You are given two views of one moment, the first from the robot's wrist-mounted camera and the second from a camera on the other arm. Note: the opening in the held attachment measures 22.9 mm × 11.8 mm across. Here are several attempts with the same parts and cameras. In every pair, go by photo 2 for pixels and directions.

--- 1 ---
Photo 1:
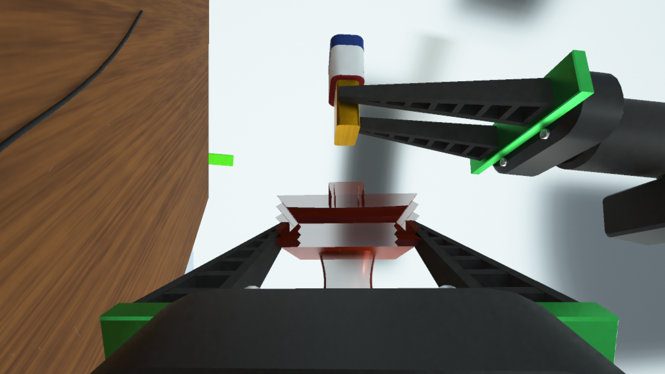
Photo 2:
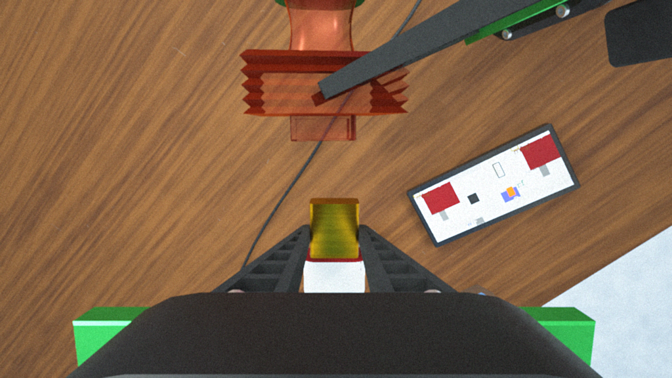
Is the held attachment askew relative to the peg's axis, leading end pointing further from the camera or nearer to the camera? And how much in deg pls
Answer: 0 degrees

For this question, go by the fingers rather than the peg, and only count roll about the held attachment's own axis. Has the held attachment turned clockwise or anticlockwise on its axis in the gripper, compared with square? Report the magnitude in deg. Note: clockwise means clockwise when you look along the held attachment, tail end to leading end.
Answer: 0 degrees

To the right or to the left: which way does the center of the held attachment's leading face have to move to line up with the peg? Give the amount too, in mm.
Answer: Right, 5.3 mm

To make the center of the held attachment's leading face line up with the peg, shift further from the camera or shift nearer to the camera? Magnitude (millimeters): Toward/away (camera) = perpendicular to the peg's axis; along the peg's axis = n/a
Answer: Further, 0.1 mm

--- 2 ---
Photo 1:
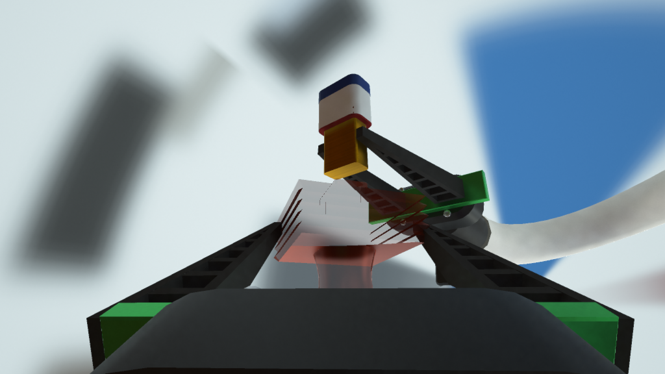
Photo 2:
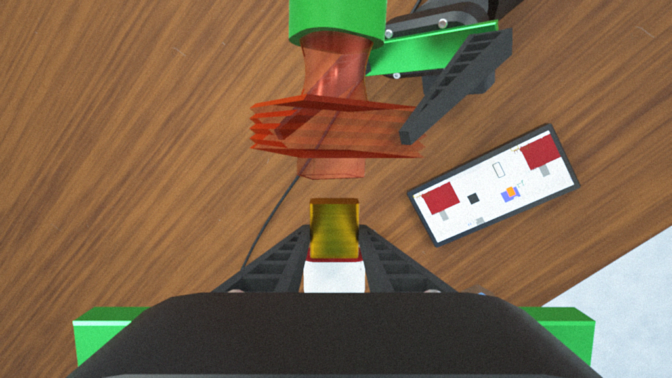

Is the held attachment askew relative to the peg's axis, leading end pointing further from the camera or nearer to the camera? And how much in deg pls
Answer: Nearer, 2 degrees

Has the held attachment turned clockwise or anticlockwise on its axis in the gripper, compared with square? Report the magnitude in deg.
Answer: Clockwise, 21 degrees

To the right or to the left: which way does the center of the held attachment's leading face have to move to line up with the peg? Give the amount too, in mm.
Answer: Right, 1.6 mm

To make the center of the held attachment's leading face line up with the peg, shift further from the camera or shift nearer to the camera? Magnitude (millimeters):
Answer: Nearer, 1.2 mm

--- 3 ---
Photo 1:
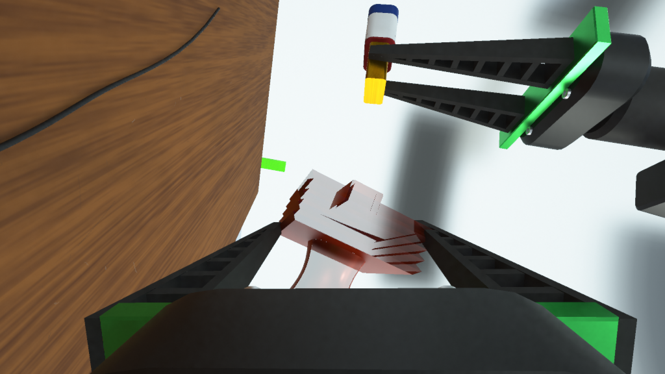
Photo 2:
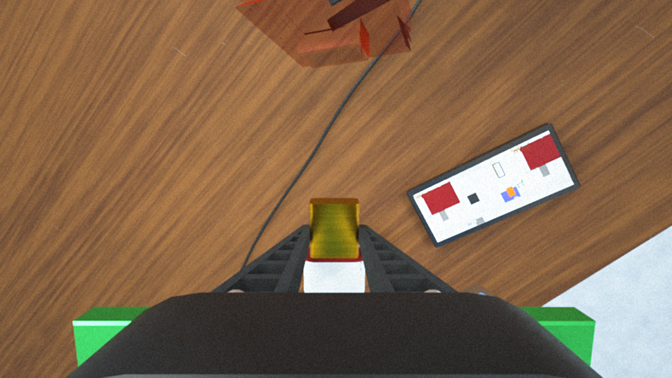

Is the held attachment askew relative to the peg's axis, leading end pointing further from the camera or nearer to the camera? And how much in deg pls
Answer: Nearer, 13 degrees

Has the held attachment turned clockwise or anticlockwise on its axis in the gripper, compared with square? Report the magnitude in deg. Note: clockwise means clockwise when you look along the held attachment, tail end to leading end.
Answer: Clockwise, 21 degrees

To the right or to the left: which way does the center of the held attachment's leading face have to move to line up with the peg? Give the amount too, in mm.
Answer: Right, 0.4 mm

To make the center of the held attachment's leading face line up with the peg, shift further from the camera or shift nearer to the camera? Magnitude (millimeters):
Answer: Nearer, 1.8 mm

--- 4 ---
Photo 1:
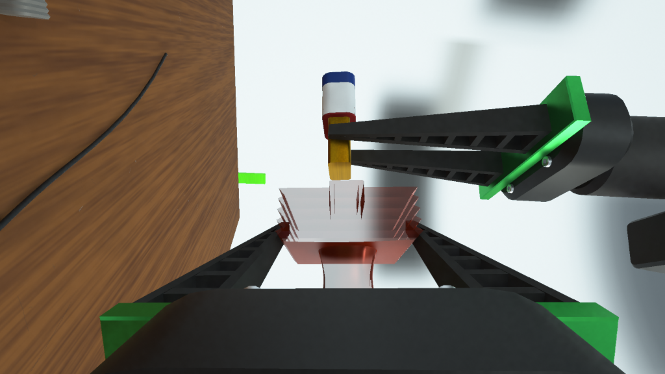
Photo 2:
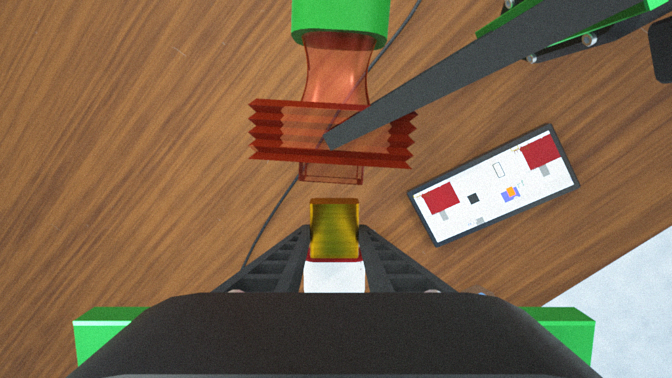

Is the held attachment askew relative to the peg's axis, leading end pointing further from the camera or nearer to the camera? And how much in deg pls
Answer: 0 degrees

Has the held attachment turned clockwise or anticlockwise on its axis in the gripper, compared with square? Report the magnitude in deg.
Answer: Clockwise, 2 degrees

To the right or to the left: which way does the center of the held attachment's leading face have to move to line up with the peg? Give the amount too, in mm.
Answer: Right, 1.5 mm

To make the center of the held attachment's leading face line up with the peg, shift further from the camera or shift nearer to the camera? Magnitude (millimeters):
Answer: Further, 2.9 mm

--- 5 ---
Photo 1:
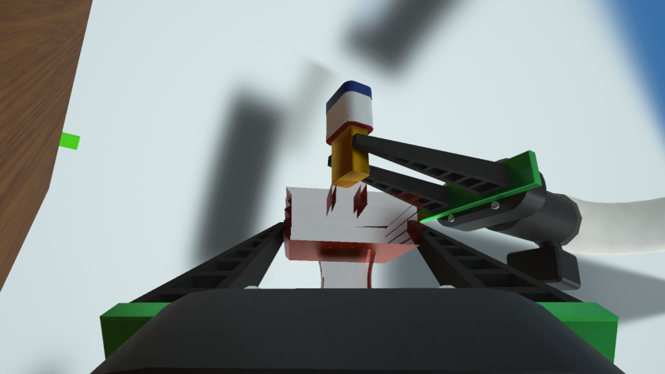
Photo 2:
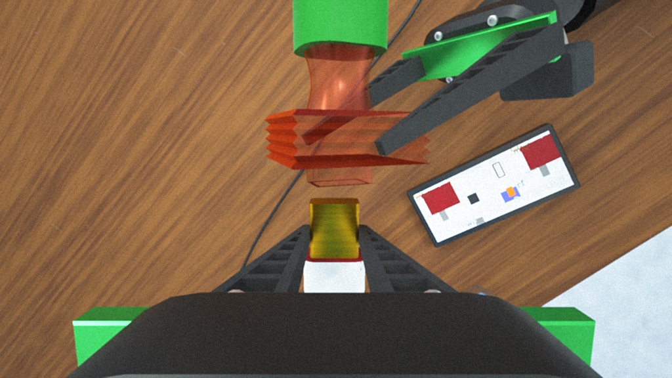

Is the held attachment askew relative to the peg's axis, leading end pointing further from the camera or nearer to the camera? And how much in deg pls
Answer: Nearer, 1 degree

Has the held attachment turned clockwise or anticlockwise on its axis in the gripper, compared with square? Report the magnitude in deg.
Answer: Clockwise, 10 degrees

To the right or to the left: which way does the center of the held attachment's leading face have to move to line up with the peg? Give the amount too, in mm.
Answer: Left, 2.2 mm

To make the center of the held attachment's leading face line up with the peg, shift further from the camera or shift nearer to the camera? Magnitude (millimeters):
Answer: Nearer, 4.2 mm
